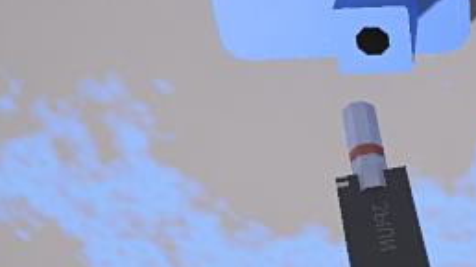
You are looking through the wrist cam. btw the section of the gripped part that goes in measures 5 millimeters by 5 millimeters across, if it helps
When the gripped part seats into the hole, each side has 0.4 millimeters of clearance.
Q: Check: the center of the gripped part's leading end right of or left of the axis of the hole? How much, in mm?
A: 0 mm
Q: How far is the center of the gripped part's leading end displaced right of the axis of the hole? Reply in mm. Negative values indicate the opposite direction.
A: 0
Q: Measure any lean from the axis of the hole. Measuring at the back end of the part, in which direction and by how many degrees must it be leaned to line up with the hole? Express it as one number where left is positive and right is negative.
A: +16°
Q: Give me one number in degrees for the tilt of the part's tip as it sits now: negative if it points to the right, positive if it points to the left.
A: +16°
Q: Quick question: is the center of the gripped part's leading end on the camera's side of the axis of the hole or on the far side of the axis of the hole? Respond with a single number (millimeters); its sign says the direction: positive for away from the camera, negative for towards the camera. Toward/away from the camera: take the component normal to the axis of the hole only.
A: 0
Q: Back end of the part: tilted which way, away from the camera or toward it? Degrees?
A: Away from the camera, 10°
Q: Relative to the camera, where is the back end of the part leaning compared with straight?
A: Away from the camera
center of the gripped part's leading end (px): [358, 111]
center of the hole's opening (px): [372, 41]
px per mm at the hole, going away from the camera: 4.8
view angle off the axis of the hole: 32 degrees
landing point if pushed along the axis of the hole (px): [372, 41]
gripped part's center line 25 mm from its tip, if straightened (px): [336, 231]
